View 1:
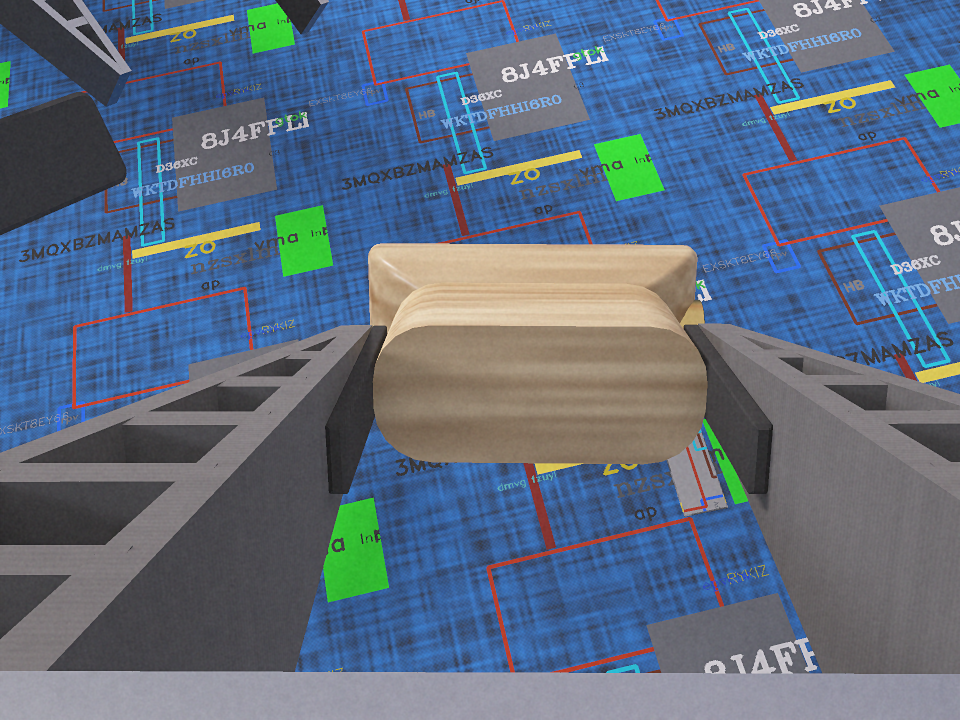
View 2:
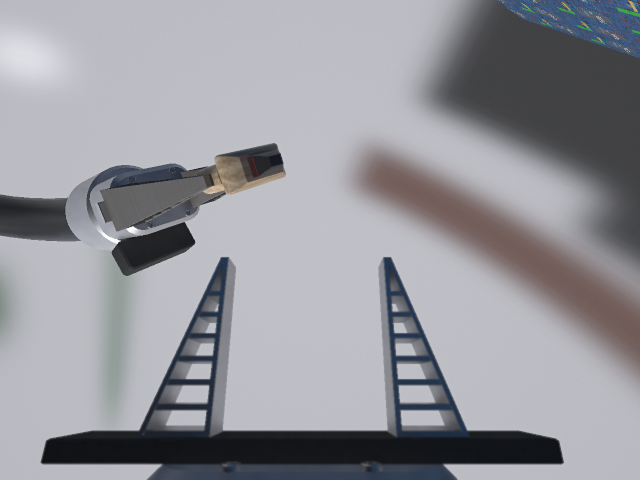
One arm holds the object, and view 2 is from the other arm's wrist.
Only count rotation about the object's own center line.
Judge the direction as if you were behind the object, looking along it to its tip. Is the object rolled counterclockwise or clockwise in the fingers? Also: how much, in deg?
1° clockwise

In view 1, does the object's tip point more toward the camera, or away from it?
Away
